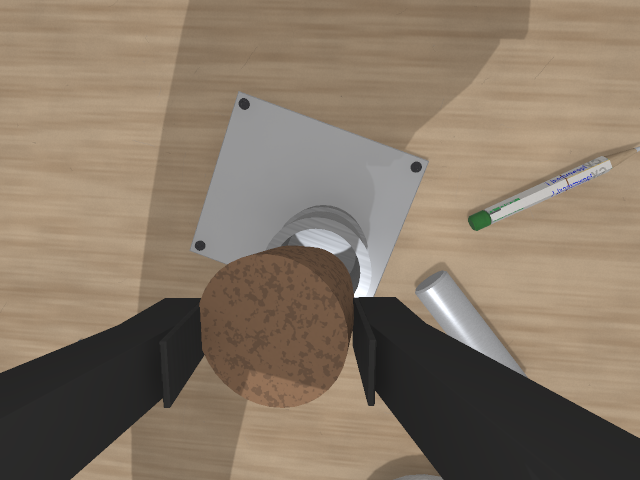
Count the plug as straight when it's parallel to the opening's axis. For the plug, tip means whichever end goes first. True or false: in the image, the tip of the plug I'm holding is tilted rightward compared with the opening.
True
